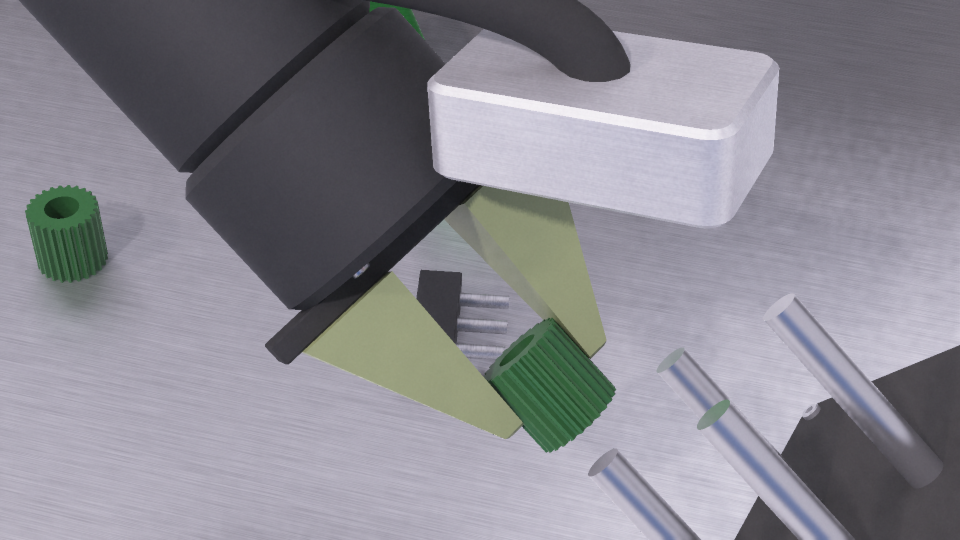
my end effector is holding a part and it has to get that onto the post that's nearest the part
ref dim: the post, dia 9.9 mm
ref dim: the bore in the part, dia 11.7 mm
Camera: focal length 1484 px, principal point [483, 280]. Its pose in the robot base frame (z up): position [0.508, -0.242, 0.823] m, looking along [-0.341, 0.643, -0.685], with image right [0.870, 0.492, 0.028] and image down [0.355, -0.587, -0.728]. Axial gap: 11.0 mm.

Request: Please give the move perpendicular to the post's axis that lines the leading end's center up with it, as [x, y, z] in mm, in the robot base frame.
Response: [0.9, -5.3, 1.1]
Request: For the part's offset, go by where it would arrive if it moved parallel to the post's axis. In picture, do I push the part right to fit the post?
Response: No
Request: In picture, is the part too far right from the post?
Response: Yes
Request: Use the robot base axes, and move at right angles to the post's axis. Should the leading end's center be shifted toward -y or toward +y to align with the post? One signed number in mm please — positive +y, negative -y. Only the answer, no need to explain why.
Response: -5.3
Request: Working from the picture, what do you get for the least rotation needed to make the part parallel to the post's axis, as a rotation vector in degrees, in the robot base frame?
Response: [1, 0, 1]
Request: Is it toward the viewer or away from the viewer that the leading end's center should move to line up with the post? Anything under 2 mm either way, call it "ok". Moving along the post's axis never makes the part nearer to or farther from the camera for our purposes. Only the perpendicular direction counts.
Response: Toward
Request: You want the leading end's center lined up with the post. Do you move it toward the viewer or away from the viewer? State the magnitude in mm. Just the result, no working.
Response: Toward, 4.4 mm
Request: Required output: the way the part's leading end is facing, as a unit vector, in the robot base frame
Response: [0.80, -0.02, -0.61]
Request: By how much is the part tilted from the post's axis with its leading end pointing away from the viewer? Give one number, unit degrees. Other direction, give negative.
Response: -1.0
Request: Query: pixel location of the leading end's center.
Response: [579, 419]
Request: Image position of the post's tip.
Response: [602, 462]
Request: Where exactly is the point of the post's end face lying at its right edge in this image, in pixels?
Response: [617, 448]
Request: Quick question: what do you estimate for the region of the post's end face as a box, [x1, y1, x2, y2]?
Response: [588, 448, 617, 476]
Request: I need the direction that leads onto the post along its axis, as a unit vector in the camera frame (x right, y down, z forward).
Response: [0.67, 0.73, 0.15]
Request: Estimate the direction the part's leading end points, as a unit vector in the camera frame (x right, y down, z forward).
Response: [0.67, 0.73, 0.13]
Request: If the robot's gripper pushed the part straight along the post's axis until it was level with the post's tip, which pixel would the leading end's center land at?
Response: [608, 450]
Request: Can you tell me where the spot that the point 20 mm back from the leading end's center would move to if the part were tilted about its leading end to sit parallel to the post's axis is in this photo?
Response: [527, 362]
